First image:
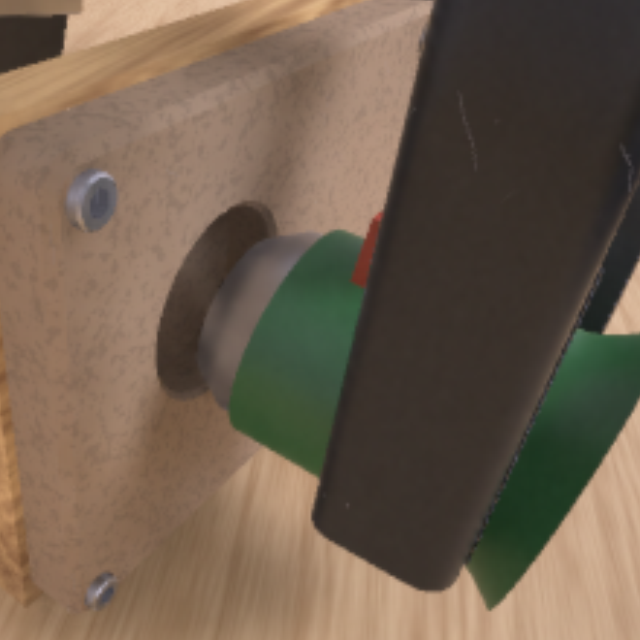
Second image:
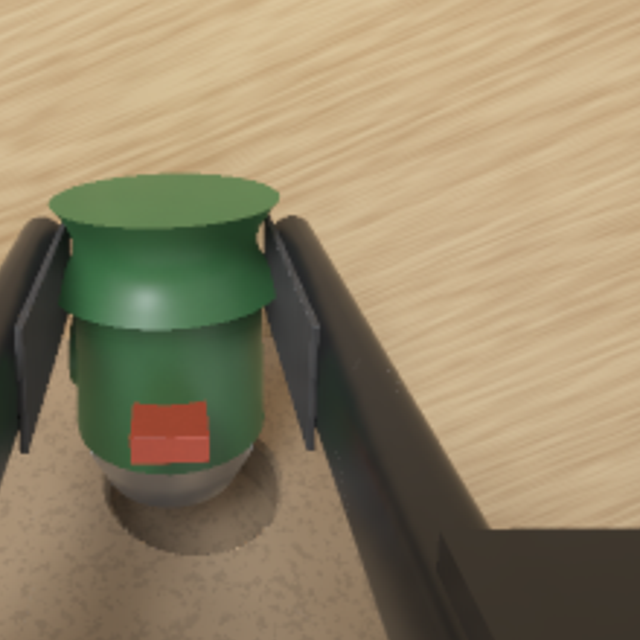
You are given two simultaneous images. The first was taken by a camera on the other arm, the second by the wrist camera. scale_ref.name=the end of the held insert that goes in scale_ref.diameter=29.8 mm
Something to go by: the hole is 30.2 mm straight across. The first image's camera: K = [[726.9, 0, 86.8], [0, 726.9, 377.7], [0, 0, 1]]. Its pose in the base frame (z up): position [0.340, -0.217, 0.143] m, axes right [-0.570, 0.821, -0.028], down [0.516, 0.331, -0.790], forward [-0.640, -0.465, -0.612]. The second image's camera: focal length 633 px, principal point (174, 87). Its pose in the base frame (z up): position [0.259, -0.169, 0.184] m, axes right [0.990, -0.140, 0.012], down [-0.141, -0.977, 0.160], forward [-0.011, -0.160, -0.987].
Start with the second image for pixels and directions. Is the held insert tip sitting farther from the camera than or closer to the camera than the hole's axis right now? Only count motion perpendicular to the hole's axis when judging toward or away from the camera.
farther
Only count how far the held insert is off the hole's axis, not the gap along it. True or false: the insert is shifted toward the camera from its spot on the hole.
False
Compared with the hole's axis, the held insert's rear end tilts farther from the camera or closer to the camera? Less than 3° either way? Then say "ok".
farther
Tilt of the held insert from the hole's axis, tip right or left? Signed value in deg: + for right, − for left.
2
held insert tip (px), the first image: (241, 309)
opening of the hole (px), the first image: (221, 305)
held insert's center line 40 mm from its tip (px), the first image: (502, 438)
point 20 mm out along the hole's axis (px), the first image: (342, 355)
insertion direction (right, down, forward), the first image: [-0.73, -0.40, 0.55]
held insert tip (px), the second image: (172, 461)
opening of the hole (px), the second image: (193, 475)
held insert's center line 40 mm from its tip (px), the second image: (165, 244)
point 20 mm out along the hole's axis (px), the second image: (193, 373)
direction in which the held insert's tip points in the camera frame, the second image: [0.03, 1.00, 0.06]
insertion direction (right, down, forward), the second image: [0.00, 0.99, 0.16]
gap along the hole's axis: 1.4 mm
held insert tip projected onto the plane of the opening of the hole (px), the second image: (172, 467)
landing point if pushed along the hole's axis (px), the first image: (233, 306)
